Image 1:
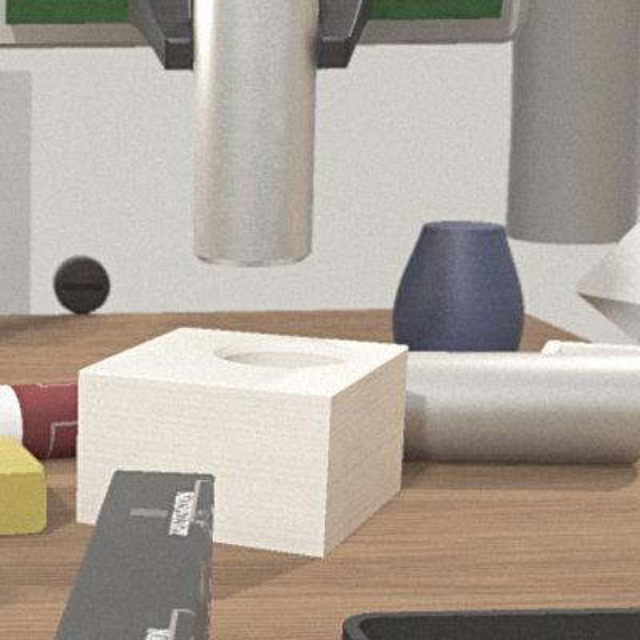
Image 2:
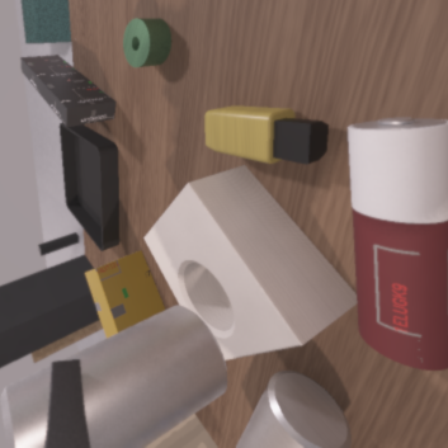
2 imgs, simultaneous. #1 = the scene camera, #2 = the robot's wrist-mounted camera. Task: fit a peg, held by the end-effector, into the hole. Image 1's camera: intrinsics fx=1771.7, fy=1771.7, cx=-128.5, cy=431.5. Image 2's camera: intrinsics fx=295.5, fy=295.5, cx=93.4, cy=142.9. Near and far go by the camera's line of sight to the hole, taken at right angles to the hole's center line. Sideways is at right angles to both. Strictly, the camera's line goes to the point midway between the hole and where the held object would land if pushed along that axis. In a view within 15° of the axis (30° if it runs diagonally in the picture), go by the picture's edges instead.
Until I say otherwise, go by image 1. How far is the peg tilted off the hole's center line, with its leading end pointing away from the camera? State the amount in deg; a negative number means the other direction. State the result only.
+1
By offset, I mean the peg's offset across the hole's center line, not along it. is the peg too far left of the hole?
yes
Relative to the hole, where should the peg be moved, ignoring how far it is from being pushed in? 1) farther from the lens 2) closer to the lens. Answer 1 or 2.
2
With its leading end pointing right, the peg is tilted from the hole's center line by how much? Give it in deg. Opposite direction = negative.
+1
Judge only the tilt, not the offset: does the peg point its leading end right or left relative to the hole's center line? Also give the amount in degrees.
1° right
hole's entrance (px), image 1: (283, 354)
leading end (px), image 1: (251, 259)
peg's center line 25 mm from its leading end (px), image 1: (253, 158)
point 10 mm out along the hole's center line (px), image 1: (285, 313)
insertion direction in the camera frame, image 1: [0.01, 0.97, 0.23]
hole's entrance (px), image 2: (203, 297)
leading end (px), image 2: (199, 345)
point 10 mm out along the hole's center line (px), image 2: (186, 306)
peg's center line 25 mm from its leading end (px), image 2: (143, 376)
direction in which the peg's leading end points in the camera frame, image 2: [0.90, -0.16, 0.40]
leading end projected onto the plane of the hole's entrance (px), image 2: (237, 321)
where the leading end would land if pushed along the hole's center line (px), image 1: (248, 341)
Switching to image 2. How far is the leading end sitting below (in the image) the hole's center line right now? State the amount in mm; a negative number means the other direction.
+13
